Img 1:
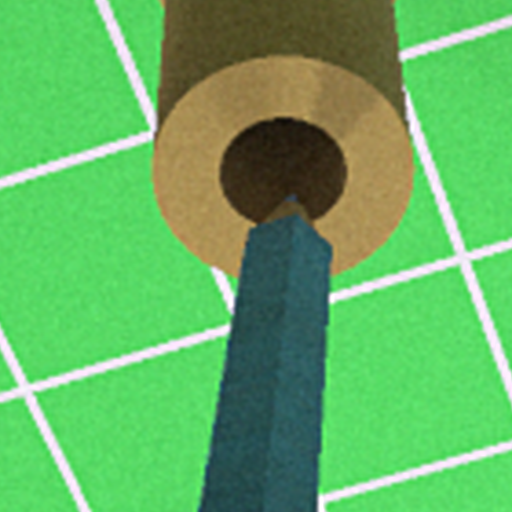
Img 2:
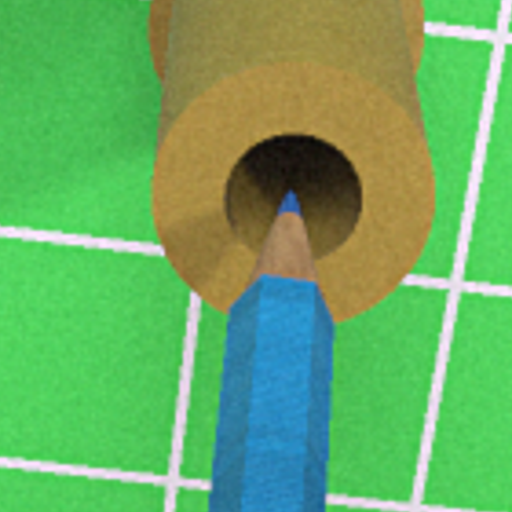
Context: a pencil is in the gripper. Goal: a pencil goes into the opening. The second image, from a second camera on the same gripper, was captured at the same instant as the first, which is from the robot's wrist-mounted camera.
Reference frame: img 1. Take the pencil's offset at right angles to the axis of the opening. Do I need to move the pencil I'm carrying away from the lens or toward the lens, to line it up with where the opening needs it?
I need to move it toward the lens.
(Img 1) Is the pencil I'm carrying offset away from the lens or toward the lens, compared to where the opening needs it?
It's offset away from the lens.
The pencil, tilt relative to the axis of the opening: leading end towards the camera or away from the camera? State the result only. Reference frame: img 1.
away
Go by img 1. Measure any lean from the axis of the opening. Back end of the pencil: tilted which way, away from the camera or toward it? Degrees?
Toward the camera, 13°
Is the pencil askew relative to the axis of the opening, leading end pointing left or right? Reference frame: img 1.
right
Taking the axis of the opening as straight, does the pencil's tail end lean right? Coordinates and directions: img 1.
no
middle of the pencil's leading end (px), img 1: [292, 199]
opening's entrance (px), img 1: [283, 173]
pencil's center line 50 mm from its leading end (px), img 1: [262, 455]
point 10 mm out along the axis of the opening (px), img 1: [284, 238]
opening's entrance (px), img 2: [293, 199]
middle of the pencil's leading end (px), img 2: [290, 196]
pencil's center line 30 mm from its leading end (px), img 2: [271, 458]
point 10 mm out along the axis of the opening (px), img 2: [295, 250]
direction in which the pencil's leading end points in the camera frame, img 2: [0.05, -0.65, 0.76]
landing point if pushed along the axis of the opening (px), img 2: [290, 184]
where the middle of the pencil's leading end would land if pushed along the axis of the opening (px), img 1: [292, 184]
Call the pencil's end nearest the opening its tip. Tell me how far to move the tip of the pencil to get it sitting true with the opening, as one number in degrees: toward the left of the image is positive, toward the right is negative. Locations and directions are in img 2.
4°
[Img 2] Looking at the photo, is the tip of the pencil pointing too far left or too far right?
It's pointing too far right.
